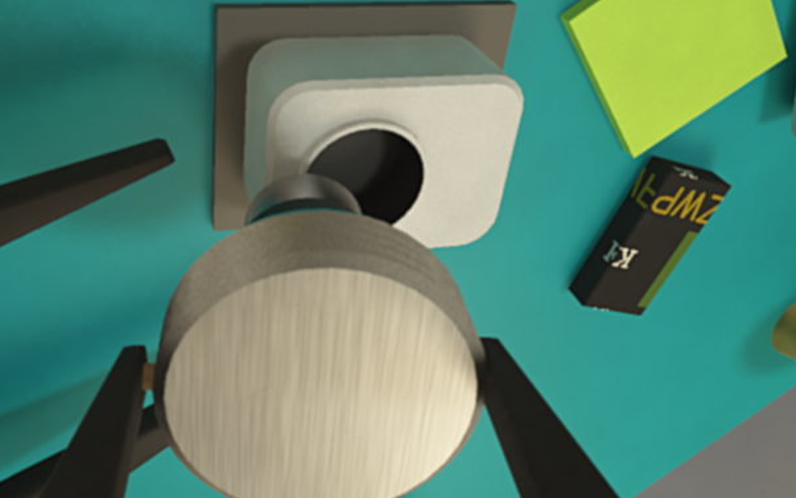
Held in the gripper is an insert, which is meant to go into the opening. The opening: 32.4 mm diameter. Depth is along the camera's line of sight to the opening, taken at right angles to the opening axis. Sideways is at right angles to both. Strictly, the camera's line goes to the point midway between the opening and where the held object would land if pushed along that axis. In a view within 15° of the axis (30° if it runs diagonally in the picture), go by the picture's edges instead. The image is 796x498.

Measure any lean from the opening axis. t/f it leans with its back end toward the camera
true
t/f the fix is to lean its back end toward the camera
false
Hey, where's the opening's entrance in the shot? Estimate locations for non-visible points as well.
(363, 185)
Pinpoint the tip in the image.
(303, 225)
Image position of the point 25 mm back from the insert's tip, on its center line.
(308, 280)
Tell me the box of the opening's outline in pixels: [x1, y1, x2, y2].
[301, 128, 424, 238]
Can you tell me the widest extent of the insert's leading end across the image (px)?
112
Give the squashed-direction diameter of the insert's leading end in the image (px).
98
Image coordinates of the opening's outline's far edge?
(384, 230)
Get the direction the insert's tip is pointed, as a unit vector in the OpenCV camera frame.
[-0.02, -0.42, 0.91]
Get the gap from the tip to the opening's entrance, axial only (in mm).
6
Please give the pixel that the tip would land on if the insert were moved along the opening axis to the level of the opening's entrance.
(297, 211)
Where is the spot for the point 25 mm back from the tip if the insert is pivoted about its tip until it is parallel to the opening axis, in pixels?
(330, 289)
